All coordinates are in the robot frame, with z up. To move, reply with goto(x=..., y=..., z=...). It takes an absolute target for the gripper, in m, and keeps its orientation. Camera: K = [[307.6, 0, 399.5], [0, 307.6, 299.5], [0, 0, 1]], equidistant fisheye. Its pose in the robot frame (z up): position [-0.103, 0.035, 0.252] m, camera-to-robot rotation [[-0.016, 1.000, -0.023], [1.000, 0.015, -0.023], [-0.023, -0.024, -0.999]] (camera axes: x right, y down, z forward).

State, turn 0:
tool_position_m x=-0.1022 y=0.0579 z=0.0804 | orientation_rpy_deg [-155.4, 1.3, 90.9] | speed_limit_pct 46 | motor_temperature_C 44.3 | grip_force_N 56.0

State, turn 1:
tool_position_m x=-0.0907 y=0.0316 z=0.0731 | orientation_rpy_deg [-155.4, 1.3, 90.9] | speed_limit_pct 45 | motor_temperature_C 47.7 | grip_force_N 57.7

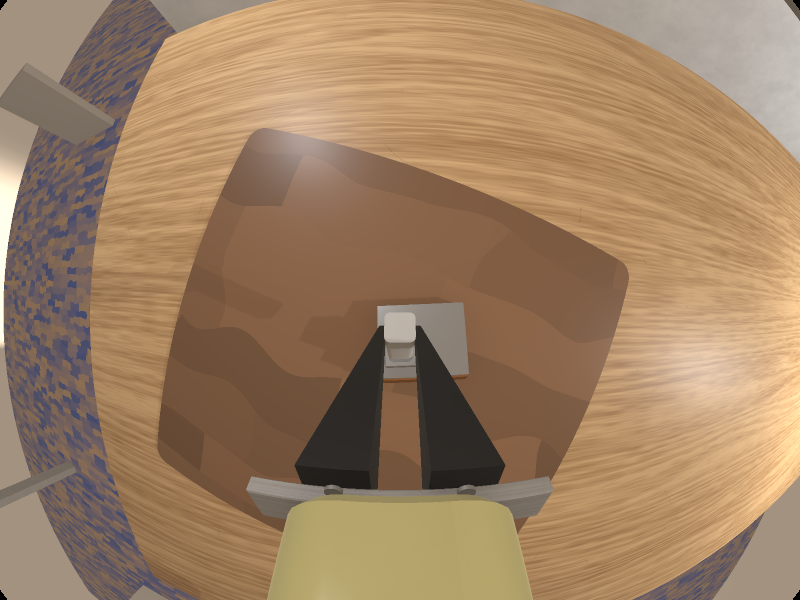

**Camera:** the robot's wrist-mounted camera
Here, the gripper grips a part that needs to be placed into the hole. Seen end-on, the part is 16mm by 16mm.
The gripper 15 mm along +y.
goto(x=-0.0907, y=0.0466, z=0.0731)
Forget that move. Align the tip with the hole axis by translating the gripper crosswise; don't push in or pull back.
goto(x=-0.0907, y=0.0313, z=0.0731)
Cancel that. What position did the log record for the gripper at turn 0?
x=-0.1022 y=0.0579 z=0.0804
